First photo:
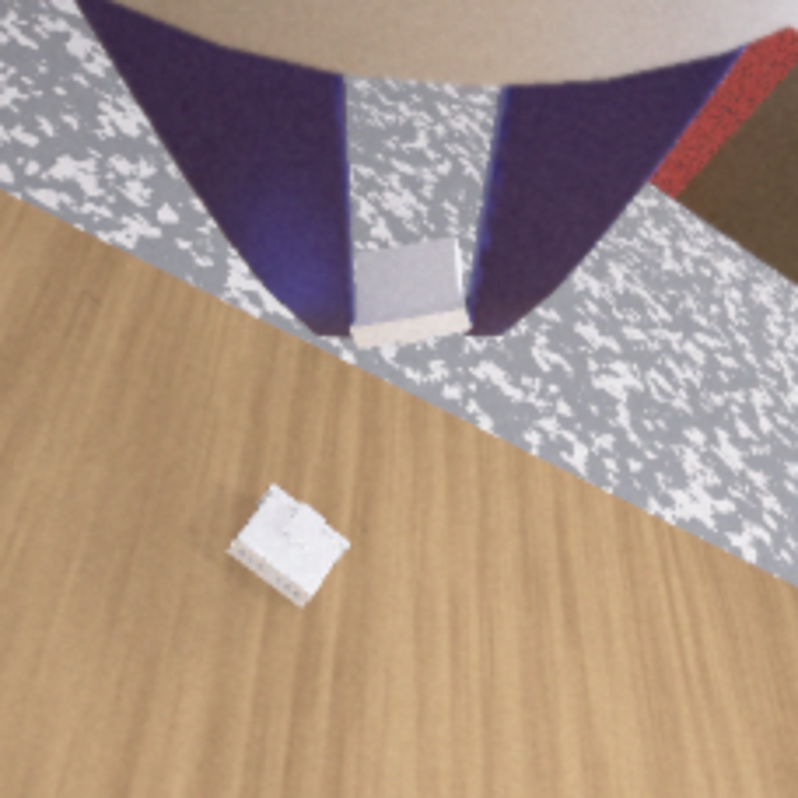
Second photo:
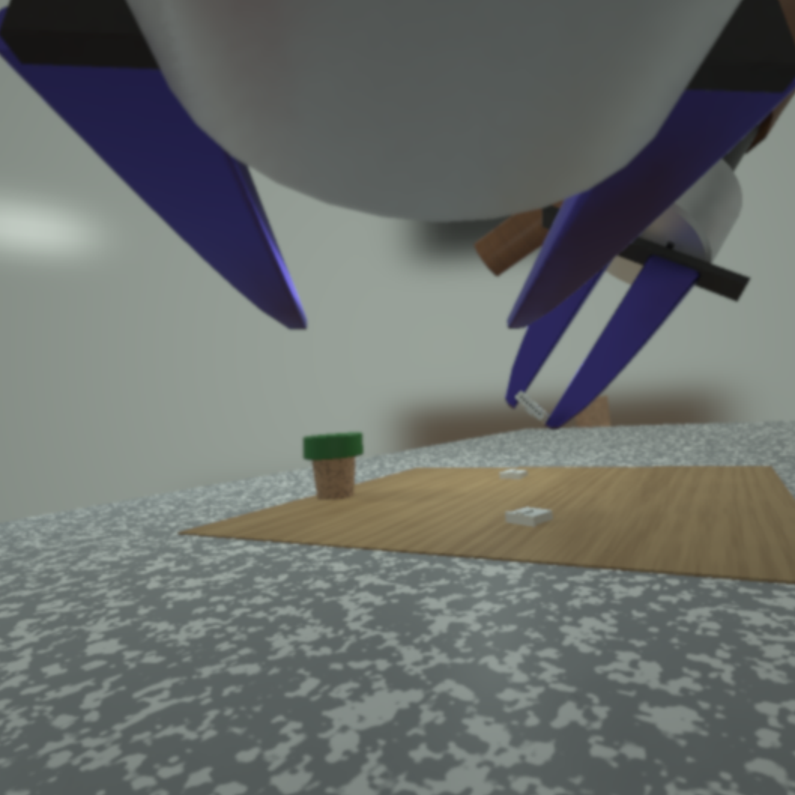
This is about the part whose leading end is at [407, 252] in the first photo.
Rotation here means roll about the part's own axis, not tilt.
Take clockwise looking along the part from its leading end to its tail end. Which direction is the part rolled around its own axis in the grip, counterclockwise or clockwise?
Clockwise
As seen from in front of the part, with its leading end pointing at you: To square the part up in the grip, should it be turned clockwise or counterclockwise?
Counterclockwise
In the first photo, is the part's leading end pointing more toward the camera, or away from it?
Away
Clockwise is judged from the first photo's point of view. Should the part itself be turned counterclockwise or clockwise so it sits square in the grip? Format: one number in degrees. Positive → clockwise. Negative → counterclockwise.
+14
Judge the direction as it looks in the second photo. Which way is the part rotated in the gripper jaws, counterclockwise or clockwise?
Clockwise
